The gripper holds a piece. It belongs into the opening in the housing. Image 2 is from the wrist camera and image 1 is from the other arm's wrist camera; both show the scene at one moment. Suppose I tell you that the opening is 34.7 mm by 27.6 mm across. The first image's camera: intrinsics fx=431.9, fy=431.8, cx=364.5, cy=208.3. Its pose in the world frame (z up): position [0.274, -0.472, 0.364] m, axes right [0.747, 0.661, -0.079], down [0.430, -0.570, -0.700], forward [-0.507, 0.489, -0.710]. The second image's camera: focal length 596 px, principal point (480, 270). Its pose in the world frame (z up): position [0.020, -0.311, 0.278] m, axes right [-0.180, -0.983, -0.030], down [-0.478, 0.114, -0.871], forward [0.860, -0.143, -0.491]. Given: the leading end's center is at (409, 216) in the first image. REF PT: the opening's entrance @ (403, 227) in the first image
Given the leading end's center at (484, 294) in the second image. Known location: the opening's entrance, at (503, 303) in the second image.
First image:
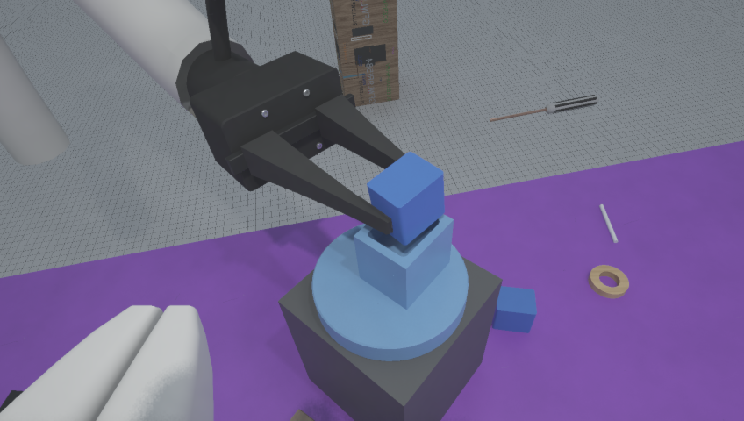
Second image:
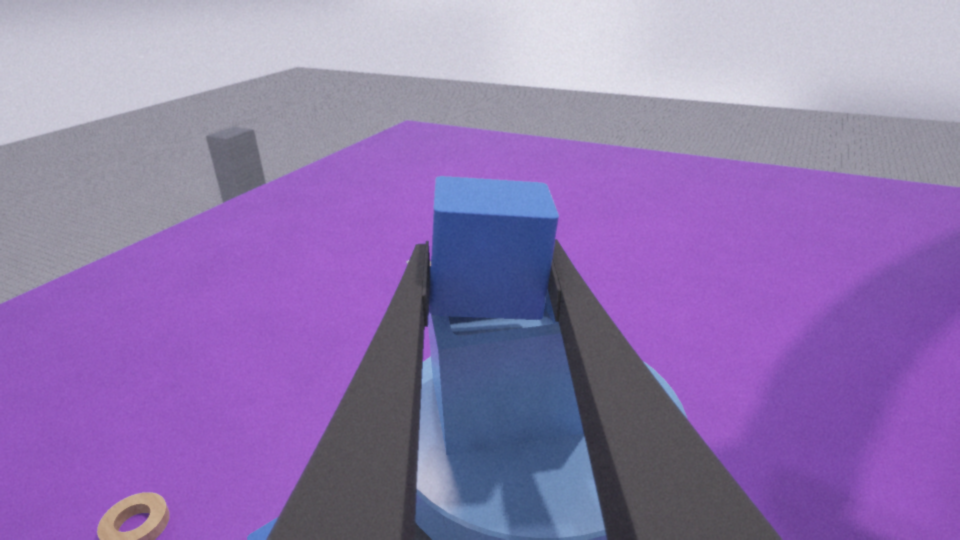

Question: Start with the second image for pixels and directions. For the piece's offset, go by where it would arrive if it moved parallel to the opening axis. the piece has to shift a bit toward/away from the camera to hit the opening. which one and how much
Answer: away, 1.2 mm

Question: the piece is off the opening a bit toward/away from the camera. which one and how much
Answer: toward, 1.2 mm

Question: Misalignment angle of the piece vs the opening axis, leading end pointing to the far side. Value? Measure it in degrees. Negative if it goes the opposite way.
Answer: 0

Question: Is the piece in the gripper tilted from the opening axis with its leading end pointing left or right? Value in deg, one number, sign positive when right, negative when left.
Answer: -6

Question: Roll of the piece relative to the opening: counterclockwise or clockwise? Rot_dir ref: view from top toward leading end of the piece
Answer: Clockwise

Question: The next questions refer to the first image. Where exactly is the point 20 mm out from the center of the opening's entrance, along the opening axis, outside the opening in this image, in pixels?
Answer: (403, 202)

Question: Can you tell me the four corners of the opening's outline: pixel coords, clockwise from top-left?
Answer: (365, 234), (403, 200), (441, 220), (404, 258)

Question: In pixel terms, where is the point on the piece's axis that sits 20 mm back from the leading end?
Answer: (406, 193)

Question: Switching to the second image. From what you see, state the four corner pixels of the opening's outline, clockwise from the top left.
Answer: (441, 287), (545, 275), (572, 321), (453, 337)

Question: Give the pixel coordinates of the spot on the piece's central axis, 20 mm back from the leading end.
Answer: (490, 234)

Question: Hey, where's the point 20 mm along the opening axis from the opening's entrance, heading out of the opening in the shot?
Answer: (502, 245)

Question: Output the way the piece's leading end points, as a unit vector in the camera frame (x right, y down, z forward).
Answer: [-0.08, 0.87, 0.48]

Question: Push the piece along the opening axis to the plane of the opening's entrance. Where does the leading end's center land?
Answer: (484, 306)

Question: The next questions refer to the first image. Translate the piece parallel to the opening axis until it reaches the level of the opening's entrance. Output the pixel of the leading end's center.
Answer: (410, 221)
